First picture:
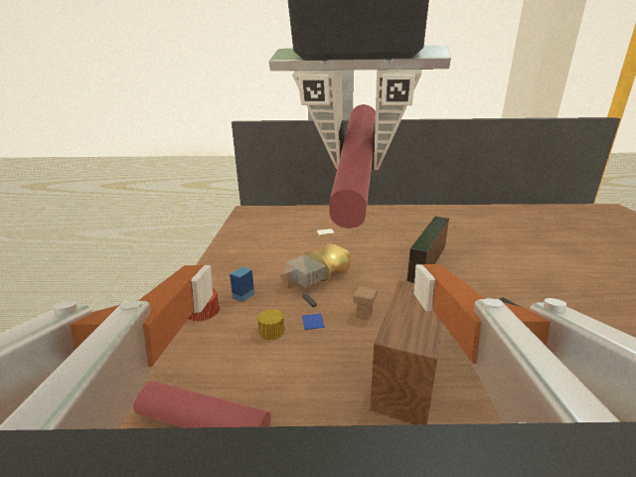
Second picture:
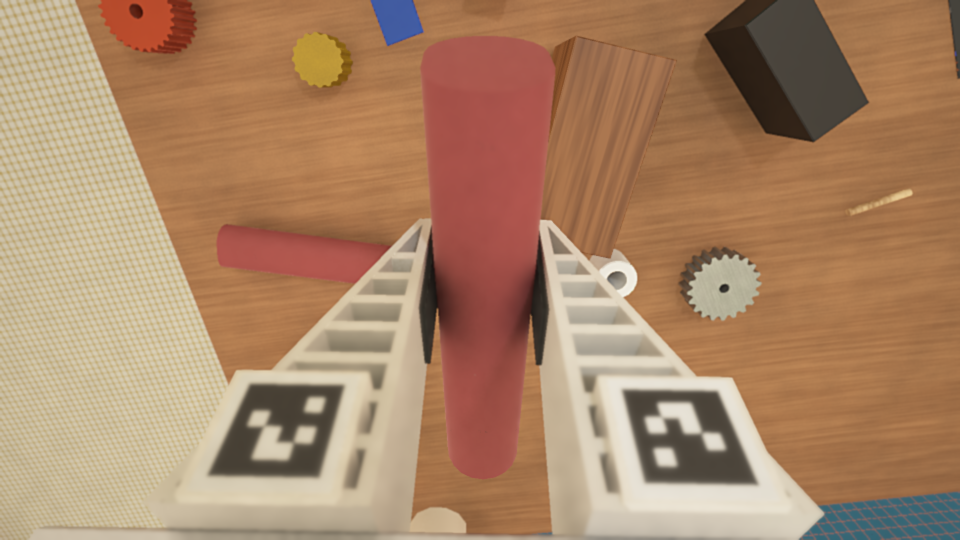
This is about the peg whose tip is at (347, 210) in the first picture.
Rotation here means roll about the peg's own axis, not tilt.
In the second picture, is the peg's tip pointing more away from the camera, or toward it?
away

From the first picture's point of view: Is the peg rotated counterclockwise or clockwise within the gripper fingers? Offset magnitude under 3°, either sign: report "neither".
neither

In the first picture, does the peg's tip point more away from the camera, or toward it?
toward

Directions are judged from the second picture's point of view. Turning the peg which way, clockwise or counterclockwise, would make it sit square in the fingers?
clockwise
